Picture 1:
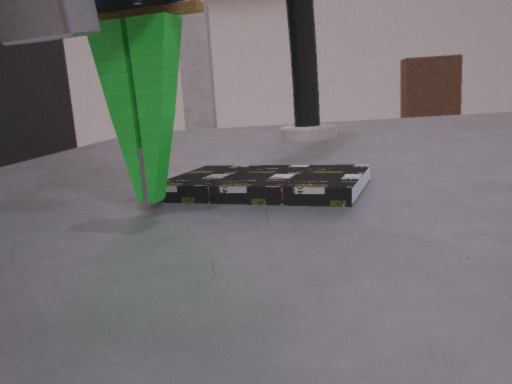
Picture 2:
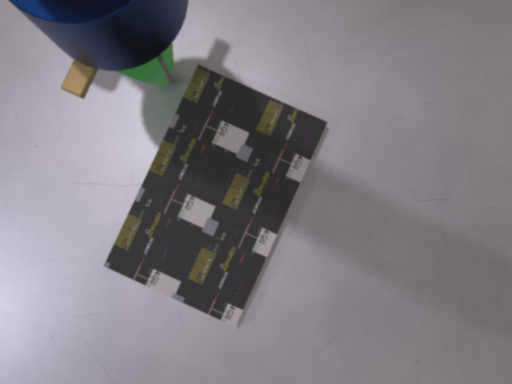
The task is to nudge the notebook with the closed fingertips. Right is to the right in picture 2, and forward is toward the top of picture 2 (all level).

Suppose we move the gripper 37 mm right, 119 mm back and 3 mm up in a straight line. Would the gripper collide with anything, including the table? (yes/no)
yes
